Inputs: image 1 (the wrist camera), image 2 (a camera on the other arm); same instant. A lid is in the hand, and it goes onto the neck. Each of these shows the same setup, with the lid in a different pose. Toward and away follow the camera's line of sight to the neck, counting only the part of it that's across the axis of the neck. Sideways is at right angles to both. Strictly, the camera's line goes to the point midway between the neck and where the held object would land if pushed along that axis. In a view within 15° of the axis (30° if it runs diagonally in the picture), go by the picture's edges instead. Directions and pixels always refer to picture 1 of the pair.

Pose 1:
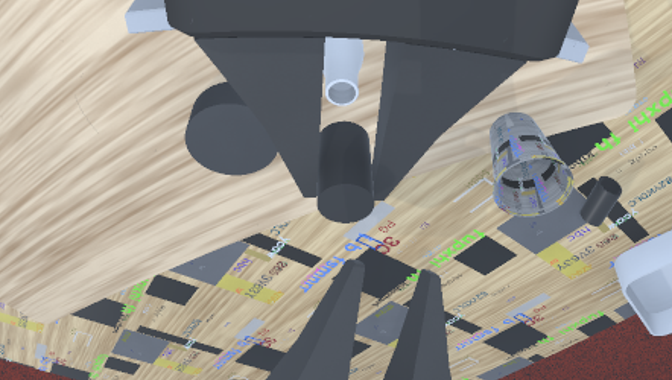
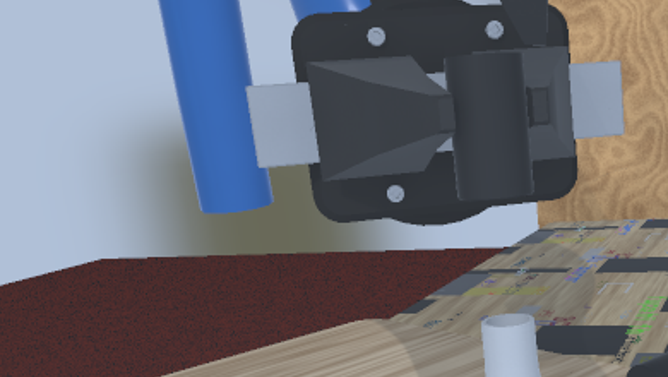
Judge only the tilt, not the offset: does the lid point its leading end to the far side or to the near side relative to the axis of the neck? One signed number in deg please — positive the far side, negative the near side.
0
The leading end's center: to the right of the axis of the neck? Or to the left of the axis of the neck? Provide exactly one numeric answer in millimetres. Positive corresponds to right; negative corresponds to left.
0.0

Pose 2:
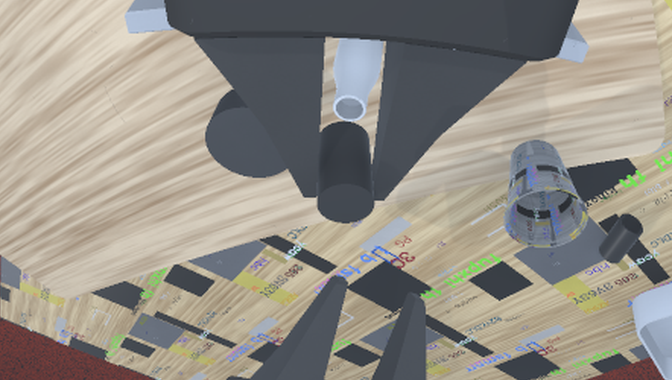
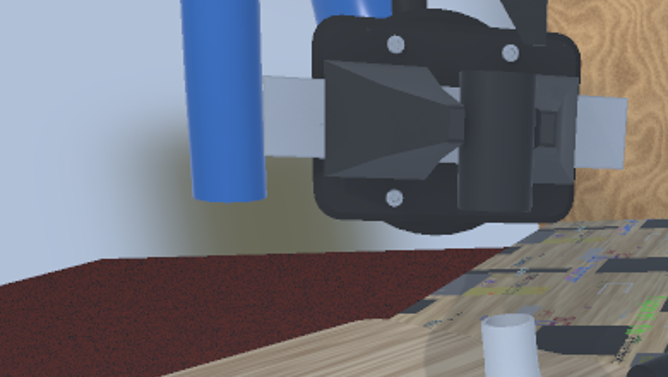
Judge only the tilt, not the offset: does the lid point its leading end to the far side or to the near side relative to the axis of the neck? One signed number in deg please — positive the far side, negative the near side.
1

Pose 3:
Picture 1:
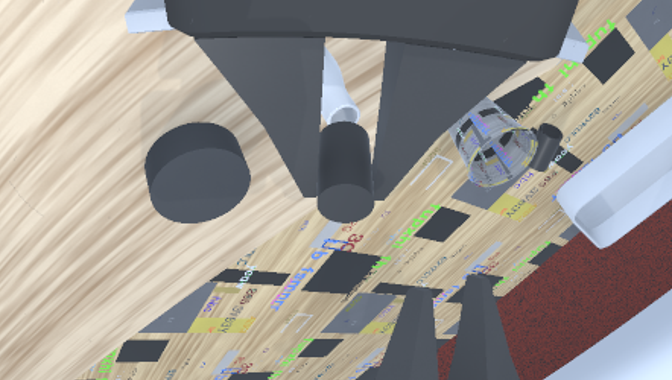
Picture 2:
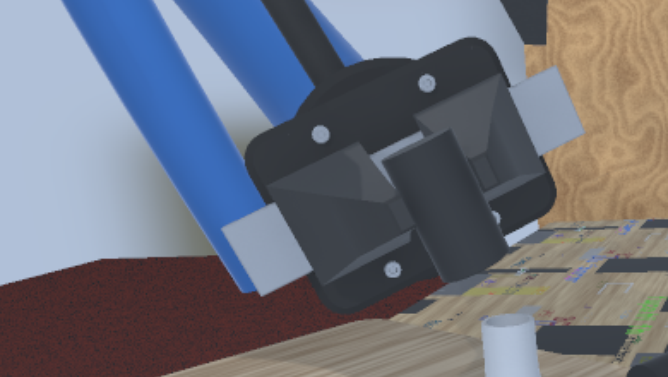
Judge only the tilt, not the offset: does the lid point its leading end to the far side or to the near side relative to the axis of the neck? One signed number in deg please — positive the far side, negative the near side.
11
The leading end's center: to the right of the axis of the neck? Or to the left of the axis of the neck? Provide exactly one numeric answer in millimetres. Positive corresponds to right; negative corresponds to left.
-4.2

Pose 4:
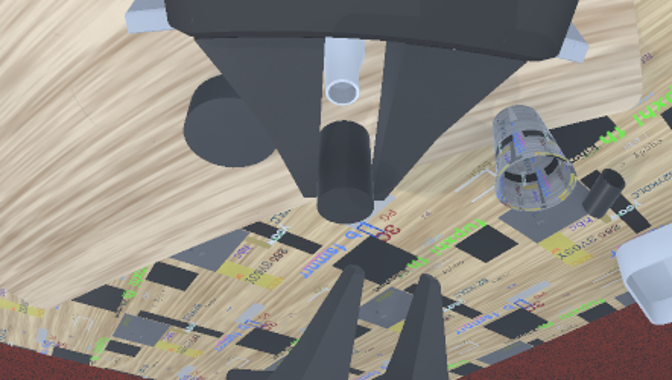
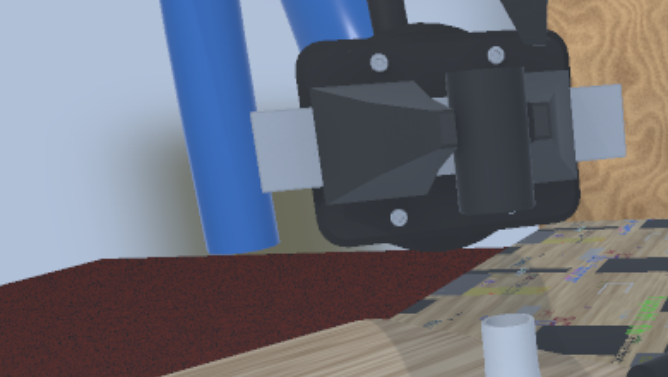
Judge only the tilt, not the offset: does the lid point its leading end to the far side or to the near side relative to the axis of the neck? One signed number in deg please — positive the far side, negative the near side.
0
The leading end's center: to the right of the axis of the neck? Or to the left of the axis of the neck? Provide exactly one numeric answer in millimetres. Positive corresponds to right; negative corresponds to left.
0.0

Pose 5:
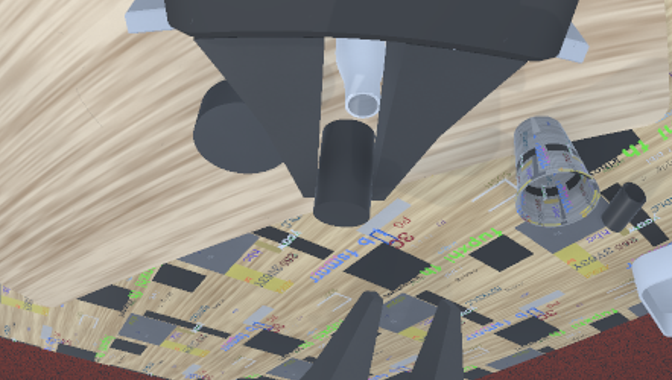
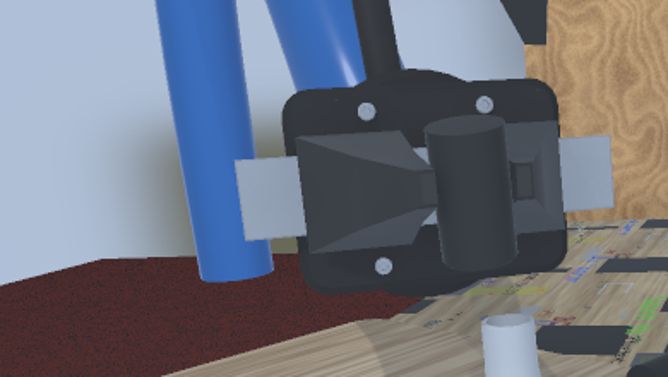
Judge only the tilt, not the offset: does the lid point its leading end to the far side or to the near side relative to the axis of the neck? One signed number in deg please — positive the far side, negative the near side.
-11
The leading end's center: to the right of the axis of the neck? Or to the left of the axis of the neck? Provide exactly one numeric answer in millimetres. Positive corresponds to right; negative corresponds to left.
-4.9

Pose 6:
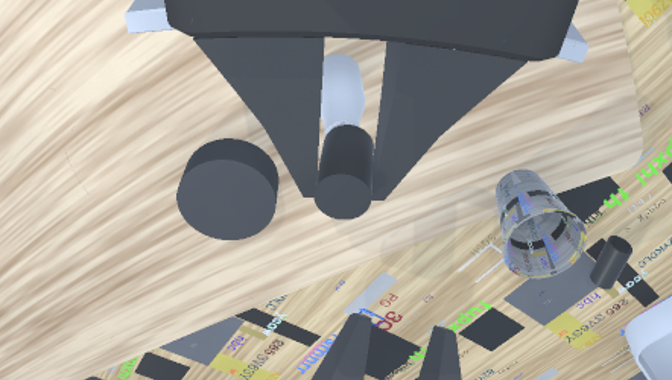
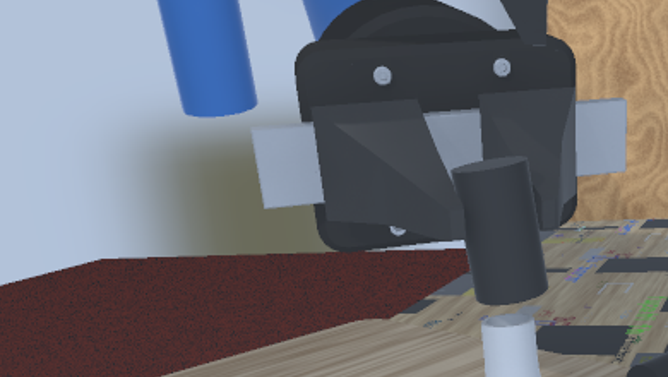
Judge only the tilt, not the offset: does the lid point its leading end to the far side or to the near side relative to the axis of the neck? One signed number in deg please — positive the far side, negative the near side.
-1
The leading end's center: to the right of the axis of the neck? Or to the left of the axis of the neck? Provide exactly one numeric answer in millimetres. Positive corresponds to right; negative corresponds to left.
1.7
